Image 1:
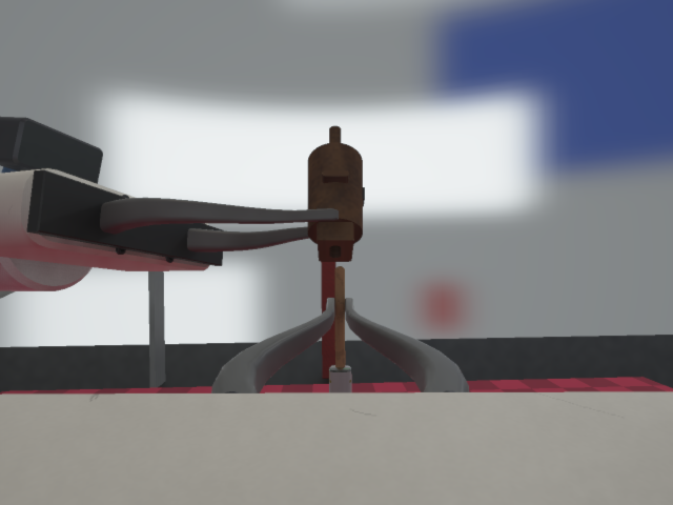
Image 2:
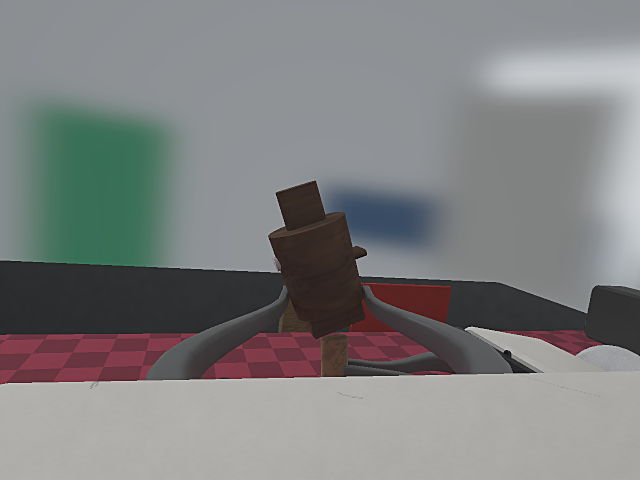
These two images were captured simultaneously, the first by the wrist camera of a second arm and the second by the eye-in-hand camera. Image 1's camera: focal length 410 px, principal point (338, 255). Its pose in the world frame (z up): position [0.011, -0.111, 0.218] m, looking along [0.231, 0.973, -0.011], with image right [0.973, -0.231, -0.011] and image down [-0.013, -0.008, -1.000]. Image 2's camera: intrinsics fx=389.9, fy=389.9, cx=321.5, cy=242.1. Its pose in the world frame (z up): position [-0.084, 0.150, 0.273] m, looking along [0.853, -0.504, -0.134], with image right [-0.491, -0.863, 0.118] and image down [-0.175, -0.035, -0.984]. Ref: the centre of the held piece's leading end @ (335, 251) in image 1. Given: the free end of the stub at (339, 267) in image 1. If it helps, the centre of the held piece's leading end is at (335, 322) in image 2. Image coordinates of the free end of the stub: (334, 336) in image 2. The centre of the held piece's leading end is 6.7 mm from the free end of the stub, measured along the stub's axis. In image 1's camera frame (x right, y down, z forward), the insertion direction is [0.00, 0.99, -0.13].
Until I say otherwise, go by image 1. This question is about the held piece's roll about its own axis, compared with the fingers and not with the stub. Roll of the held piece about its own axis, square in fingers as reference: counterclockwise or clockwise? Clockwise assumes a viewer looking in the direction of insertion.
counterclockwise
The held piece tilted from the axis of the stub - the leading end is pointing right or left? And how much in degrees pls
0°
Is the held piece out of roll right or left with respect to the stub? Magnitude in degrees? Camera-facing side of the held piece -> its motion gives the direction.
1° right
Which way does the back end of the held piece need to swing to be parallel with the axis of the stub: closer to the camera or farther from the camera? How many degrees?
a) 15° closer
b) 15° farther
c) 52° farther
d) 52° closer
a
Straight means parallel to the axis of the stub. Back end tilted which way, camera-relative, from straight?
Away from the camera.
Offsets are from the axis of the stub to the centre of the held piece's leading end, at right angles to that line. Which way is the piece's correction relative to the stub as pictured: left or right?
Right
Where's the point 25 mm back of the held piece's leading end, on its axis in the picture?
(335, 200)
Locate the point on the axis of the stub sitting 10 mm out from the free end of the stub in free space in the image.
(339, 244)
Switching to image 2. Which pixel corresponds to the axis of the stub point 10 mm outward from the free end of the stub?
(334, 314)
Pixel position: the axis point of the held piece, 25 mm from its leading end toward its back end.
(319, 269)
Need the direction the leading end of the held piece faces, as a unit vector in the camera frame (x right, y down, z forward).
[0.27, 0.93, 0.23]
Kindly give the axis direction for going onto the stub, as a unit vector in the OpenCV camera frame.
[0.02, 0.99, 0.17]
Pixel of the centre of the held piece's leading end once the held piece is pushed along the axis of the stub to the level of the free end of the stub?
(335, 337)
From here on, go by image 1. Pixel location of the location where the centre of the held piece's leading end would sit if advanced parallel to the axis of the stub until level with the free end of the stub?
(335, 267)
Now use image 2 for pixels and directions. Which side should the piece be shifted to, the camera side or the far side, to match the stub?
The far side, 1.8 mm.
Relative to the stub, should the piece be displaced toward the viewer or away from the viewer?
Away from the viewer
